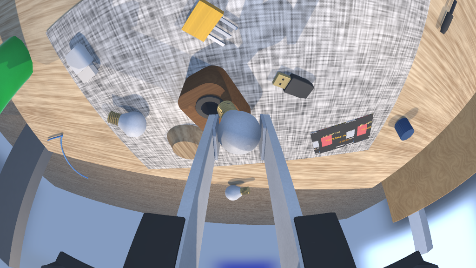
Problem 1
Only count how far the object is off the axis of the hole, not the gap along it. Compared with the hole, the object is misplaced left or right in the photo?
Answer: Right
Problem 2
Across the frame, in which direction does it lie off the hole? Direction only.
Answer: right
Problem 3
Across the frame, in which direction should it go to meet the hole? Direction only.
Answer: left
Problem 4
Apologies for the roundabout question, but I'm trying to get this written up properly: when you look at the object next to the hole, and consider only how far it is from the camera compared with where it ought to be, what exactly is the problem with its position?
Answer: It's too close to the camera
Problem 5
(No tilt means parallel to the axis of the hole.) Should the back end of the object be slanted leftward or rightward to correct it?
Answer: It should be slanted leftward.
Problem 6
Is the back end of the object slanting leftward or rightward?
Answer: It slants rightward.
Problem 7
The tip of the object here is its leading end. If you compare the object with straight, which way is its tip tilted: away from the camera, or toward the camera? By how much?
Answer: Away from the camera, 12 degrees
